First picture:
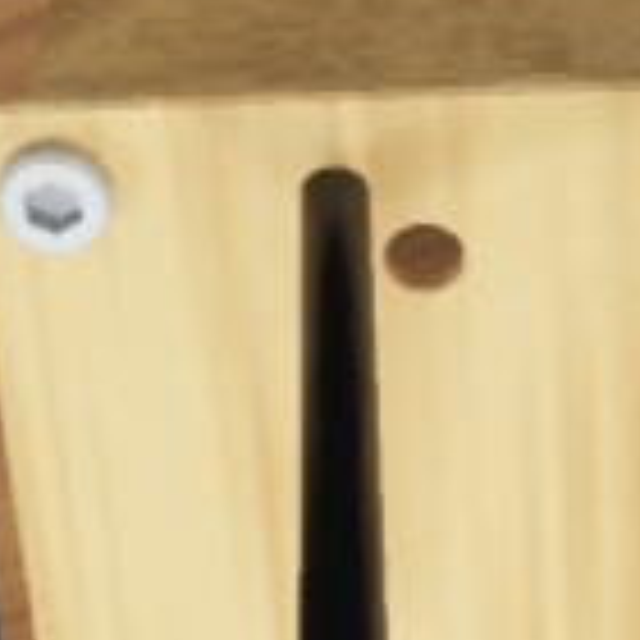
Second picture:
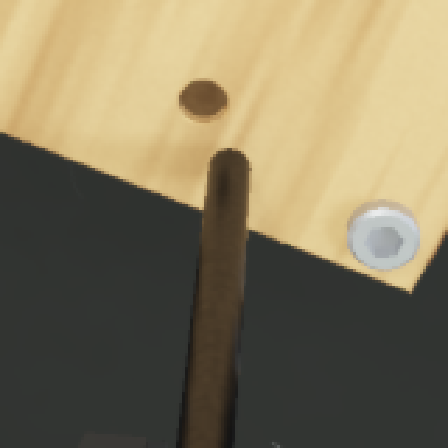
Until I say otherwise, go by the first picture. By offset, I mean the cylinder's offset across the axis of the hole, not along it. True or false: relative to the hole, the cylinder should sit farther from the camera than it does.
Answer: True
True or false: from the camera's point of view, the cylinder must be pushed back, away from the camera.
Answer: True
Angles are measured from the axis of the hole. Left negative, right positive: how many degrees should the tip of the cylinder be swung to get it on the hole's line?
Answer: 2°
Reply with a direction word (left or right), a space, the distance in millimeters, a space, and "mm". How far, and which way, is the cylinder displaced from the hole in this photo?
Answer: left 5.2 mm
